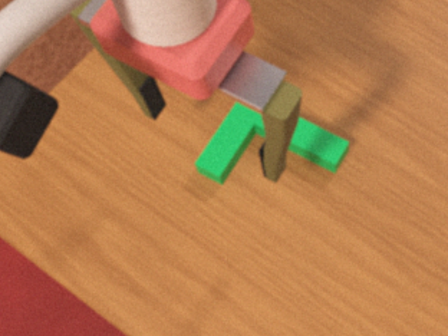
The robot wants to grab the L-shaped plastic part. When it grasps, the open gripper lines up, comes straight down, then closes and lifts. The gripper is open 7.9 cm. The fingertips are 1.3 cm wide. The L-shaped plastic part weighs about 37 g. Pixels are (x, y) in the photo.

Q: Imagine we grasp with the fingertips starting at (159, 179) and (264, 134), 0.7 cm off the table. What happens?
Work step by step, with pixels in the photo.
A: Way in: a finger hits the L-shaped plastic part at (263, 128).
Answer: A finger hits the L-shaped plastic part on the way in.
